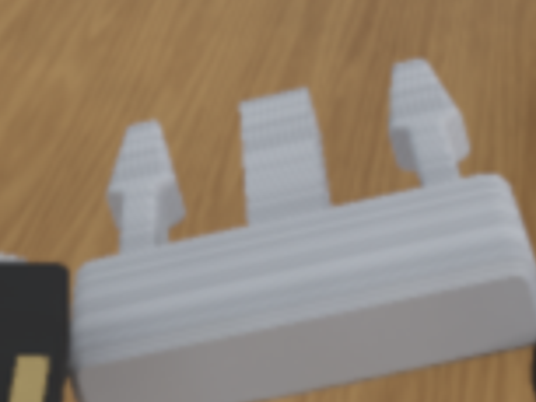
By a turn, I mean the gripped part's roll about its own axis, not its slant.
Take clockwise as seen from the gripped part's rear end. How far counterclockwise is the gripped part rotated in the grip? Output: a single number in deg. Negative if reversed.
17
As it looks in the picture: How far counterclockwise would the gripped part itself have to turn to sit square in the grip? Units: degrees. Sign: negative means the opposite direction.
-17
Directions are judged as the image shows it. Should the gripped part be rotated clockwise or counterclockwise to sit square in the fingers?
clockwise
